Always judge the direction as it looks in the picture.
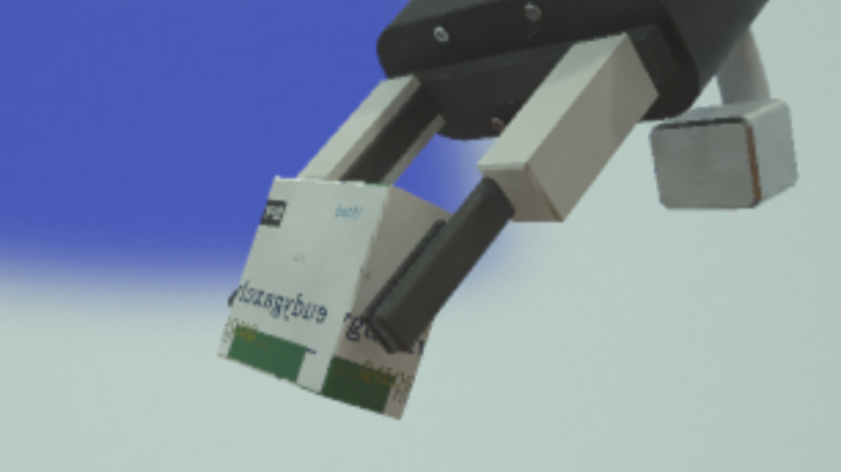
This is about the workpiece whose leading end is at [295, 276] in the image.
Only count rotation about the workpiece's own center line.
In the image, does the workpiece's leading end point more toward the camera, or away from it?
toward
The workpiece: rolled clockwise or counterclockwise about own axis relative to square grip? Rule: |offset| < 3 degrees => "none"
clockwise
